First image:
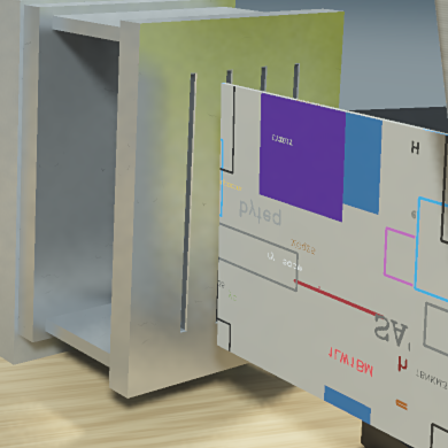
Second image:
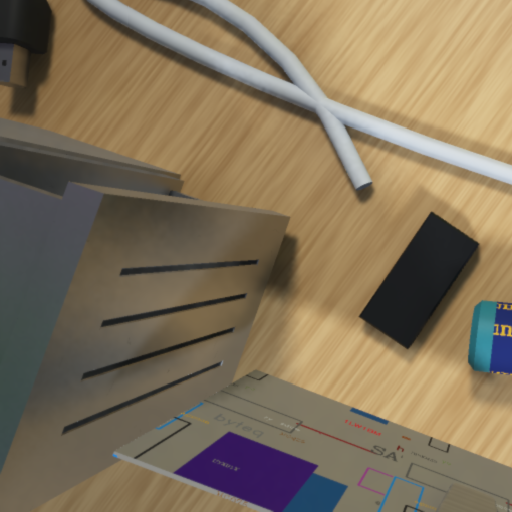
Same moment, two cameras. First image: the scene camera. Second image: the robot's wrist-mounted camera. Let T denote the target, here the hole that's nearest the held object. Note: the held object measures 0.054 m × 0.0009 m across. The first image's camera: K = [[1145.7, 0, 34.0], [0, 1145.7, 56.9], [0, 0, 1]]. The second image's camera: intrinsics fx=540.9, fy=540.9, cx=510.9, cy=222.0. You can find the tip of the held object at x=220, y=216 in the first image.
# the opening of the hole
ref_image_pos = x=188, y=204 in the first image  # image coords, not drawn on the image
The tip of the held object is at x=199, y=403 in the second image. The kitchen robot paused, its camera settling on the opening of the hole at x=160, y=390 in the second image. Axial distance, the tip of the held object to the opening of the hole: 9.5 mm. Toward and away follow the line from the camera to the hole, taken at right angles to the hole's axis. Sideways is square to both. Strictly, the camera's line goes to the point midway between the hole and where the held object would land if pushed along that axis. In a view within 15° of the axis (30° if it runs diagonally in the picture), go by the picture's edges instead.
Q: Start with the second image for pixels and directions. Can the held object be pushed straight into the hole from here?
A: No. Roll the held object 2 degrees clockwise, as seen from its tail end. Then guide it straight in.
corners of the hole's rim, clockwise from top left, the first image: x=191, y=79, x=195, y=78, x=185, y=325, x=181, y=326
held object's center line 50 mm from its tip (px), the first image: x=424, y=293
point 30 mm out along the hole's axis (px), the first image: x=297, y=242
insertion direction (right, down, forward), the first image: [-0.56, -0.13, 0.82]
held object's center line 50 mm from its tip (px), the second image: x=401, y=480
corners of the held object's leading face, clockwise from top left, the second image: x=119, y=447, x=252, y=370, x=251, y=373, x=117, y=452
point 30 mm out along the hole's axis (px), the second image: x=283, y=431
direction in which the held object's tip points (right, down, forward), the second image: [-0.93, -0.36, 0.00]
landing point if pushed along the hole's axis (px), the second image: x=160, y=390
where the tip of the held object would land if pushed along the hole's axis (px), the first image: x=188, y=204
